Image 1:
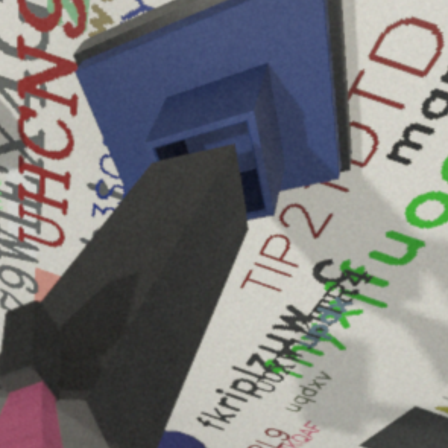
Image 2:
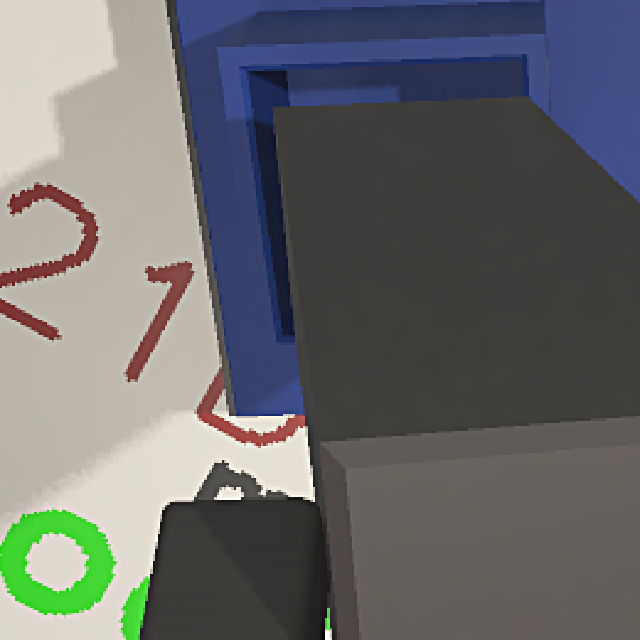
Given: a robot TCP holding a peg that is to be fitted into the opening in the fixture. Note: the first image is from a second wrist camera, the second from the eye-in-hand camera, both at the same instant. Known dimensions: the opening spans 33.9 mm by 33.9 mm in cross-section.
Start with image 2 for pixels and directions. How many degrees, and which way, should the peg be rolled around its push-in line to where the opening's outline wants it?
2° counterclockwise.
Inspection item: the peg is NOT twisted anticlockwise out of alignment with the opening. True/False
True
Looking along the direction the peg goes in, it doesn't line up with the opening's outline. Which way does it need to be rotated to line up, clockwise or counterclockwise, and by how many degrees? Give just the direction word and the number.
counterclockwise 2
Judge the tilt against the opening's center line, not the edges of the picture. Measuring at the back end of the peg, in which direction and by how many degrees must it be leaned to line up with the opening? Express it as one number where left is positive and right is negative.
+9°
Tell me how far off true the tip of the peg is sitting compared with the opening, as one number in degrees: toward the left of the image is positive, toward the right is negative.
9°
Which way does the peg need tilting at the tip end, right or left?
Right
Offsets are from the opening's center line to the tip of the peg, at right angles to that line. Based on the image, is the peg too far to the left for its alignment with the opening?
No
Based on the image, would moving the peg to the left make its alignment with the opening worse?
No
